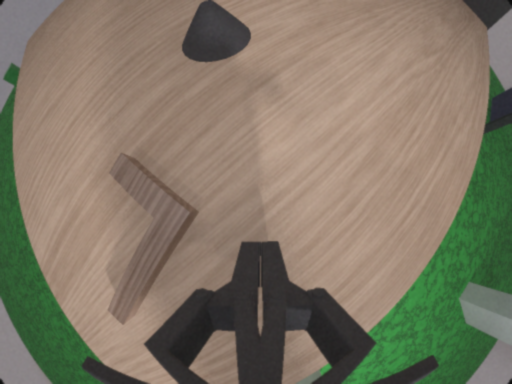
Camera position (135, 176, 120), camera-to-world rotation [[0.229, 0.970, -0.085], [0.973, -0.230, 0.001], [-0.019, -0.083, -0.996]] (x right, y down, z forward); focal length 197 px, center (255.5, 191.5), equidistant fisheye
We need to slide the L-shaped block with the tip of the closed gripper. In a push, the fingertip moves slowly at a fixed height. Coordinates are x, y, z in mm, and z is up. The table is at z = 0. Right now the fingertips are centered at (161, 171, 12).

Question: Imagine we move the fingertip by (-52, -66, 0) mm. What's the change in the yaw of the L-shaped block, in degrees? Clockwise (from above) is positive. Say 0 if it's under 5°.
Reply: -40

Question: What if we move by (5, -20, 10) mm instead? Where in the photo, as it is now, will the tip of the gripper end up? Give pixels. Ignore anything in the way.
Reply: (225, 274)

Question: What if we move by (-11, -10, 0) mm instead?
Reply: (237, 239)
